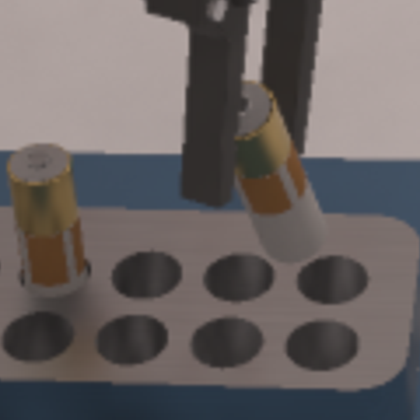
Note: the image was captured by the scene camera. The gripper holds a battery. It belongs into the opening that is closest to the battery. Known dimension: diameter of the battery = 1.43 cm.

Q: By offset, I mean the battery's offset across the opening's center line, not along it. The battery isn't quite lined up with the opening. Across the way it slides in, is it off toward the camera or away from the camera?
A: away

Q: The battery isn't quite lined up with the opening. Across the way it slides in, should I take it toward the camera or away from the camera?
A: toward

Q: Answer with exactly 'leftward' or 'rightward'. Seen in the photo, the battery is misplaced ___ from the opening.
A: leftward

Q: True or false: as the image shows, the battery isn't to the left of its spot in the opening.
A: False

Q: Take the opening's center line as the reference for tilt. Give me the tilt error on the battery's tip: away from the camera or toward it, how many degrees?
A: Away from the camera, 17°

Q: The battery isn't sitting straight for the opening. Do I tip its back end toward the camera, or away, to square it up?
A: Away

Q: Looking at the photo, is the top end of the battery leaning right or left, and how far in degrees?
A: Left, 10°

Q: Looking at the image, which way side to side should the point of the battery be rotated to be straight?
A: Left
